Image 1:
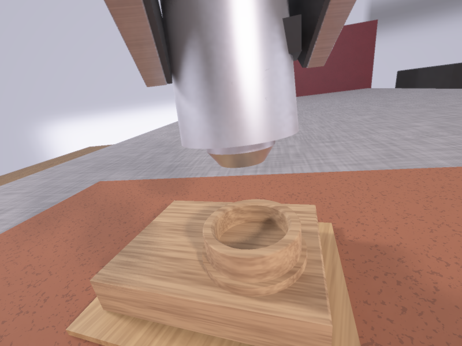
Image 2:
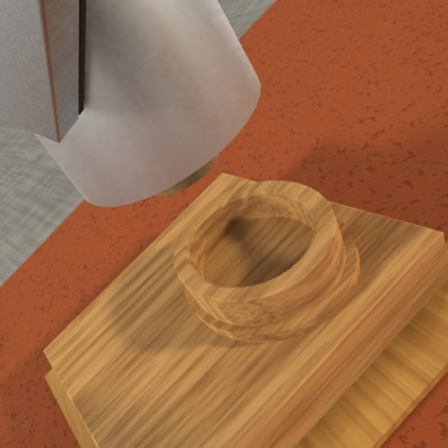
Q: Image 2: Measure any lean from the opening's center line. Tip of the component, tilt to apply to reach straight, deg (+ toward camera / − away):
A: -2°

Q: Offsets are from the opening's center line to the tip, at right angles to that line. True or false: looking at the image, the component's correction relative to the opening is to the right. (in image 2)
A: True

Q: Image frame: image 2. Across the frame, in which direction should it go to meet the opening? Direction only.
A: right

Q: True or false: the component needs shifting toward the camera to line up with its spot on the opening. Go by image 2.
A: True

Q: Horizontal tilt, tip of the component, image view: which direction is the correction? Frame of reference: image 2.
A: Left
